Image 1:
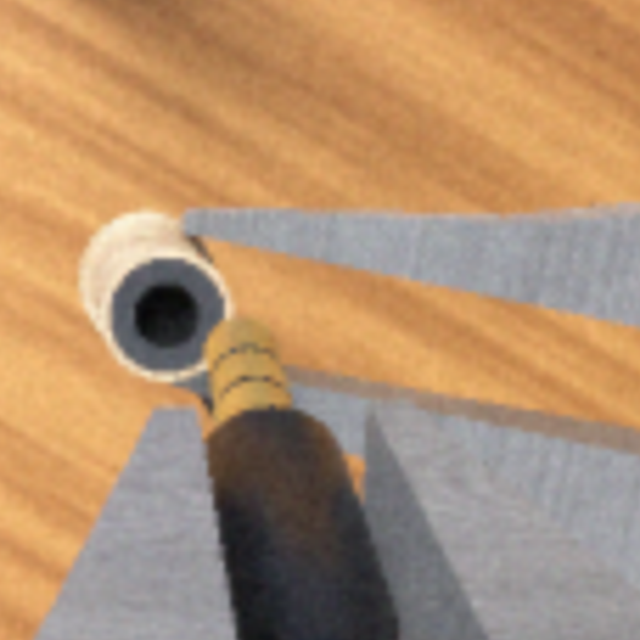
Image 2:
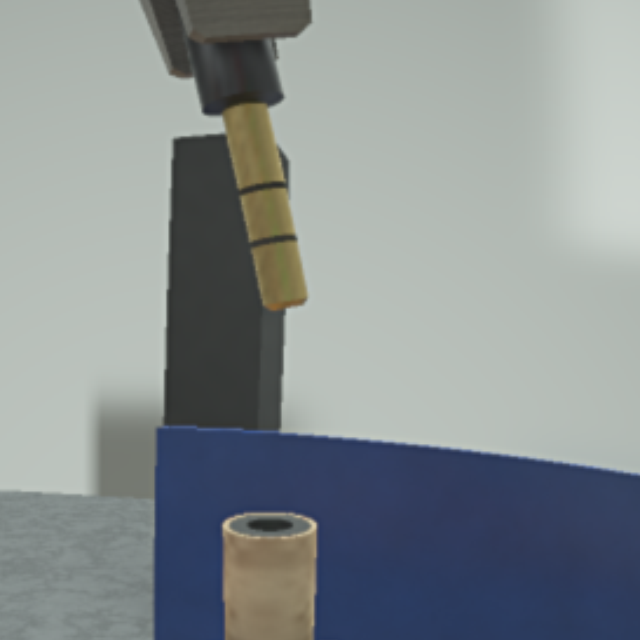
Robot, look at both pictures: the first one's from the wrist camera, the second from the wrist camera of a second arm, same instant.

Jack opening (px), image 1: [167, 315]
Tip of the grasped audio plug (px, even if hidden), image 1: [240, 347]
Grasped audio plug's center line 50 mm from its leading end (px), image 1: [297, 604]
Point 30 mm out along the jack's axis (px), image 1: [192, 359]
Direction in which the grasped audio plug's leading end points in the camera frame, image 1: [0.00, -0.29, 0.96]
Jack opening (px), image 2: [269, 525]
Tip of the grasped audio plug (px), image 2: [287, 308]
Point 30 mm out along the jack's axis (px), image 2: [268, 324]
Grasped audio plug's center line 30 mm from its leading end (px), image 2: [243, 104]
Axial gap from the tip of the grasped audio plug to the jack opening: 32.3 mm
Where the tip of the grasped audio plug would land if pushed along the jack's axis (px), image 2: [287, 531]
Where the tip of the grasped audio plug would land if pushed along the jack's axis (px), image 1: [204, 301]
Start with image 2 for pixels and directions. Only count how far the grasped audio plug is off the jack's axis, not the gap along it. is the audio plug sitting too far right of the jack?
yes
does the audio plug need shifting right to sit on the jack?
no
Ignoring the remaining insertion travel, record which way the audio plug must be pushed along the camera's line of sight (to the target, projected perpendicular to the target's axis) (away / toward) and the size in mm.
Away, 3.4 mm
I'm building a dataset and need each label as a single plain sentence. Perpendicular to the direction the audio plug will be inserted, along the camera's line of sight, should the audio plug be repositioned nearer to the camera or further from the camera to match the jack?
It should be repositioned further from the camera.
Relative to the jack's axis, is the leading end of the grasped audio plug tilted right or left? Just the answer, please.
Right
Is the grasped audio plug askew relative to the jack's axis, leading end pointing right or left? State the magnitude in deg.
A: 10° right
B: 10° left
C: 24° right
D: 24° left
A
